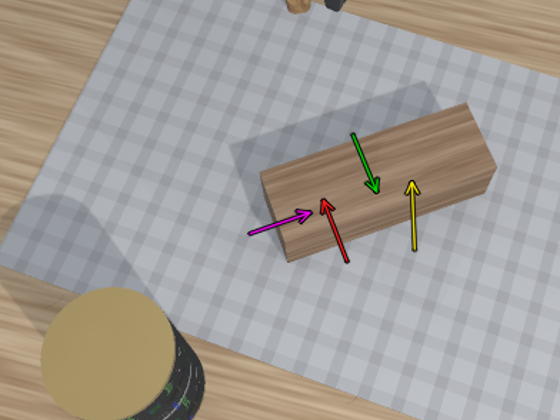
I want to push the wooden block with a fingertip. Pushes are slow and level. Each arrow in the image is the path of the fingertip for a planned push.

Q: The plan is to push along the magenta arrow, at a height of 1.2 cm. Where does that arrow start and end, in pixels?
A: From (249, 233) to (309, 212)

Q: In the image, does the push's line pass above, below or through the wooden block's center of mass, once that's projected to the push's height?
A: Through it

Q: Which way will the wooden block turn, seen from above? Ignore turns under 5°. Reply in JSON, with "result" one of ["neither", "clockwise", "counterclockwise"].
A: {"result": "neither"}
